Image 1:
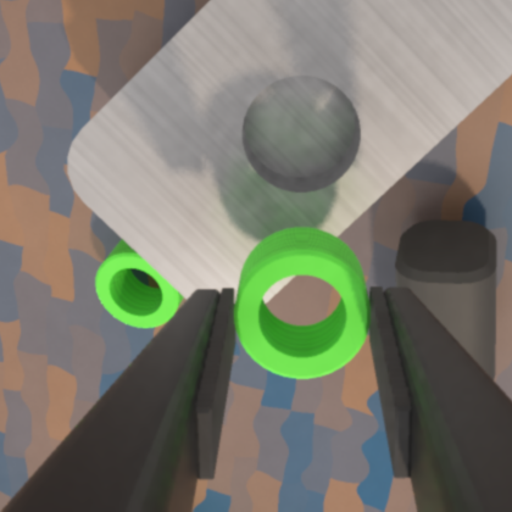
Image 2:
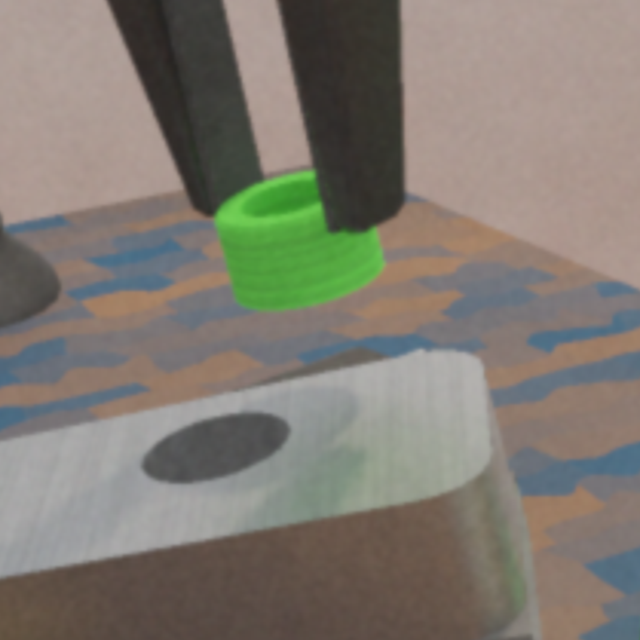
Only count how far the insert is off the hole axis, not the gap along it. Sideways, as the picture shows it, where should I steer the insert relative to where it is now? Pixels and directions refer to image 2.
Further left

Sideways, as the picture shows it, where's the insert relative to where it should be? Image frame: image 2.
Too far right

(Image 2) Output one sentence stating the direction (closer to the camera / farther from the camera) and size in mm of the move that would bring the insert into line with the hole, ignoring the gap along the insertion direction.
Move it 16 mm closer to the camera.

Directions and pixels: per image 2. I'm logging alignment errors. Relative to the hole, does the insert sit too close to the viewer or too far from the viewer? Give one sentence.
It sits too far from the viewer.

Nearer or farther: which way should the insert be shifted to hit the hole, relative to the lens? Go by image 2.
Nearer
